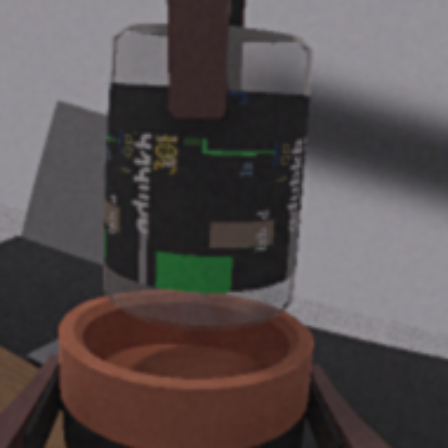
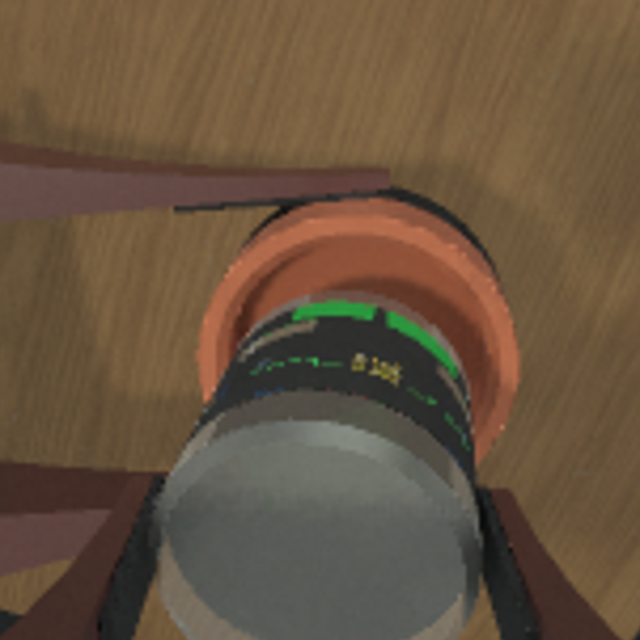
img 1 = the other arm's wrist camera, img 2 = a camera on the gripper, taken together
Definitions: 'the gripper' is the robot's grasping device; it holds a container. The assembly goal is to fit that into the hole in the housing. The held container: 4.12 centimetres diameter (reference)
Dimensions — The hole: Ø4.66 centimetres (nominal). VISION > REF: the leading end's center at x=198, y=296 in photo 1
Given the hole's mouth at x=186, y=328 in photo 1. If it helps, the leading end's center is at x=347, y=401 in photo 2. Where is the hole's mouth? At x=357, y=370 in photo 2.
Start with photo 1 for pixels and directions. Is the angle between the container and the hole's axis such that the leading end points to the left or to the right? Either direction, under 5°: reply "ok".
ok
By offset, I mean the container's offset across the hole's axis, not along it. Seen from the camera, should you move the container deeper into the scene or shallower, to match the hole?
Deeper
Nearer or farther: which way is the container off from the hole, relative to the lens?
Nearer
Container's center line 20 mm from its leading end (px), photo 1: x=202, y=207
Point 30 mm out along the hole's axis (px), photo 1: x=192, y=197
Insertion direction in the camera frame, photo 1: [-0.07, 1.00, 0.06]
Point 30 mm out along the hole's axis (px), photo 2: x=348, y=442
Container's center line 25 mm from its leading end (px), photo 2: x=334, y=465
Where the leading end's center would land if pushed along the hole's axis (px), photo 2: x=350, y=382
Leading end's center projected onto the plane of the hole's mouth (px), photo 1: x=196, y=331
